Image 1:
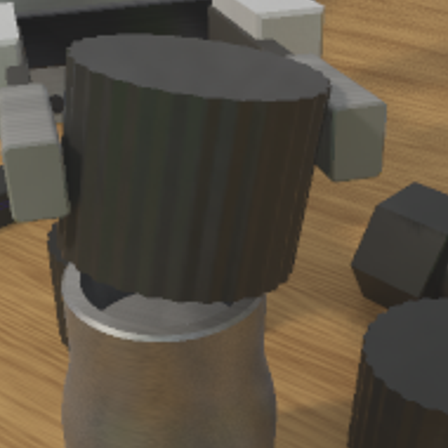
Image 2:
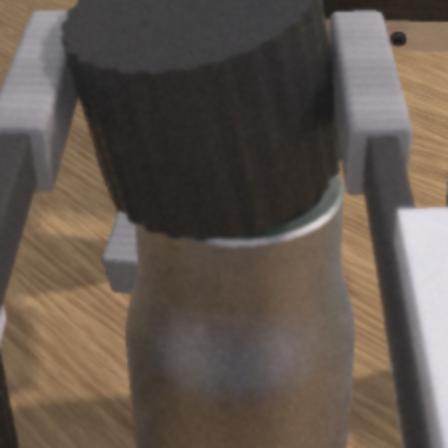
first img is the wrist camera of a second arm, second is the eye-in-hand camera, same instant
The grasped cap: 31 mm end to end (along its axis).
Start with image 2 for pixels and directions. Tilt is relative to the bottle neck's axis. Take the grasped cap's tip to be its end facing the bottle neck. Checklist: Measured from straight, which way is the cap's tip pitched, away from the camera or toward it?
The tip is pitched 7° away from the camera.
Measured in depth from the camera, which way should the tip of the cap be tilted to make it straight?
Toward the camera
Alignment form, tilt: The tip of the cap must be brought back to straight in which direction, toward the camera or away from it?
The tip must be brought back 7° toward the camera.
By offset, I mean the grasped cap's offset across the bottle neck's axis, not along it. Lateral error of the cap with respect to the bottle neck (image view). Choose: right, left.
Left
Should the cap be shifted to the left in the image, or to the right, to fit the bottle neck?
It should be shifted to the right.
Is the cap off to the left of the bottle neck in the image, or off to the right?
It's off to the left.
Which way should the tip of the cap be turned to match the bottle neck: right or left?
Left
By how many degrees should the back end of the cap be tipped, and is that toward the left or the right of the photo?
10°, toward the right.
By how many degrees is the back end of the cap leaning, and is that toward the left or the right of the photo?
10°, toward the left.
